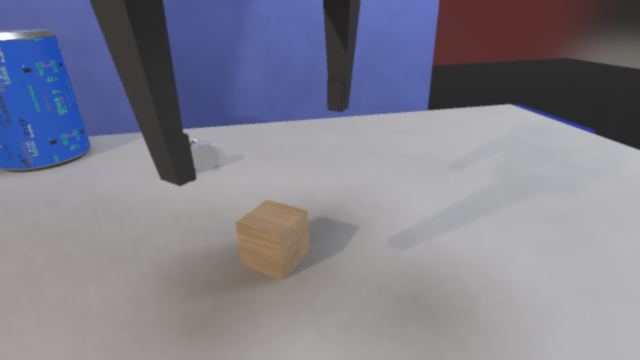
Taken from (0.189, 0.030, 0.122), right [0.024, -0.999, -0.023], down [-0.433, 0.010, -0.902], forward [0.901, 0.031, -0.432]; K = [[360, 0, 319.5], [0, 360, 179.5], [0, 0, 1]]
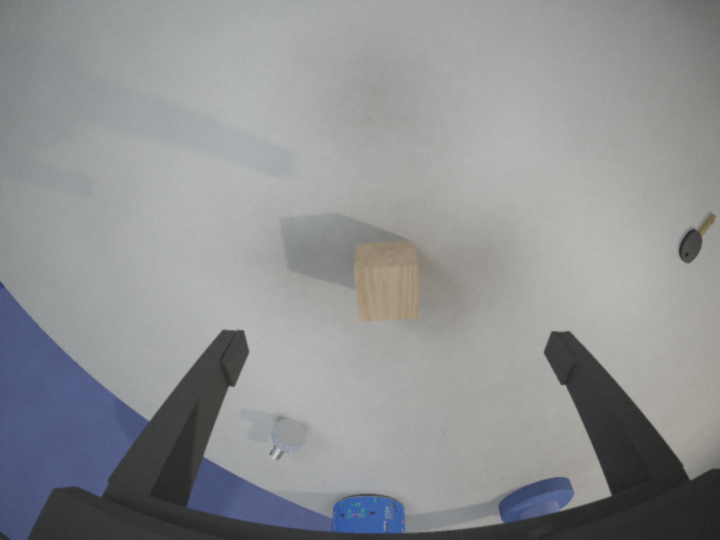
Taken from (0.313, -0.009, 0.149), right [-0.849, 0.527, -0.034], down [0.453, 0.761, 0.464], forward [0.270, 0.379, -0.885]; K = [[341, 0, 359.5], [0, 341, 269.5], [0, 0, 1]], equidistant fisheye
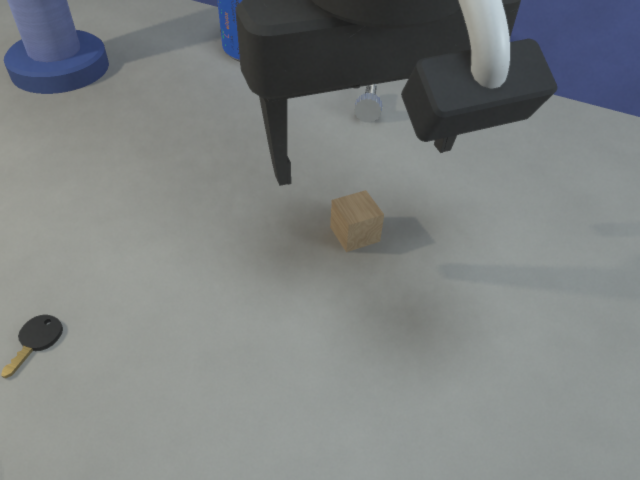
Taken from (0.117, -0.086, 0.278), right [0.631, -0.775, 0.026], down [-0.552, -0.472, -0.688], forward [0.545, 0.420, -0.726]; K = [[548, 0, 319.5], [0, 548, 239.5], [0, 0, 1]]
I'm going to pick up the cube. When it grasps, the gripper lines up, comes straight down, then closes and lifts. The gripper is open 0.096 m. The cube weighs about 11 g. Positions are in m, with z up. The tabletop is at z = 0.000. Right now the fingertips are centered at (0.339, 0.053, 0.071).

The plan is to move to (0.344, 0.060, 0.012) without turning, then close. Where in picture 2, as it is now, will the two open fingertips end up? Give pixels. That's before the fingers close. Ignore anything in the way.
(287, 274) and (490, 277)

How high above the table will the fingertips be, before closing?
0.012 m

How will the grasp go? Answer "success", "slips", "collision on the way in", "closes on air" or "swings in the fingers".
success

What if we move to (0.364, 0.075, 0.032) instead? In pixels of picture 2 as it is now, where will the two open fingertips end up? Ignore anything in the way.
(266, 339) and (474, 343)

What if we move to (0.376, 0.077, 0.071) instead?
(225, 413) and (470, 422)

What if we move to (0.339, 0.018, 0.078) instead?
(162, 264) and (526, 268)

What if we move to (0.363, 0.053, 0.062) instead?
(211, 347) and (476, 354)
